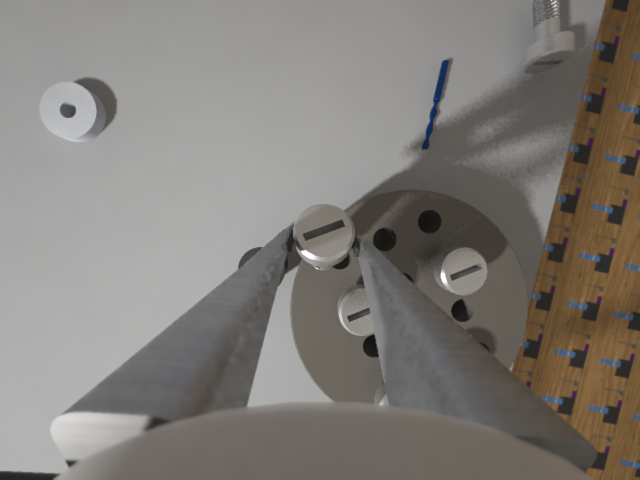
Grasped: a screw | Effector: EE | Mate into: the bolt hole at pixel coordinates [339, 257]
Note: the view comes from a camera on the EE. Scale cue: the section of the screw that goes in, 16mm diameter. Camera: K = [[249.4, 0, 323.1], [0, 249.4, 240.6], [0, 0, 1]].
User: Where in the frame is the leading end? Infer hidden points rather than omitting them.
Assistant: [322, 259]
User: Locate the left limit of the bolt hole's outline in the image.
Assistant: [327, 257]
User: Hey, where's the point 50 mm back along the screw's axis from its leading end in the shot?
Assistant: [324, 230]
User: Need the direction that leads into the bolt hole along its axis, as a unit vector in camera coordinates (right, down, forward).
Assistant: [-0.03, -0.04, 1.00]
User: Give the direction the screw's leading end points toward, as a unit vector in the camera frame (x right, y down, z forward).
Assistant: [-0.01, 0.35, 0.94]
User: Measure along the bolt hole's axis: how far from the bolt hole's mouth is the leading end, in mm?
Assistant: Can't tell exactly from nearly end-on: probably 5 to 24 mm. A look from the side would settle it.
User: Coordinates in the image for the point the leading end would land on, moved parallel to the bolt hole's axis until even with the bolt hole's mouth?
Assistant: [322, 257]
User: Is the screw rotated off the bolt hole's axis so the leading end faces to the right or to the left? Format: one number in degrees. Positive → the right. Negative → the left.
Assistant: +1
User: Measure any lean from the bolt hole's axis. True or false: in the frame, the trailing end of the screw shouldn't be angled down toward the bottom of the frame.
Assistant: False
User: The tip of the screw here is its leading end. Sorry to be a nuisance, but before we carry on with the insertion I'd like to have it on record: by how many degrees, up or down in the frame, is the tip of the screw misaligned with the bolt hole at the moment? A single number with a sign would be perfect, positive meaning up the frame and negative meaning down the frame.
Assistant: -23°
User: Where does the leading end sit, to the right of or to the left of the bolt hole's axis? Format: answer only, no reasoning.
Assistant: left
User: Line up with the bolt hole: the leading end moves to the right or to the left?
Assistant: right
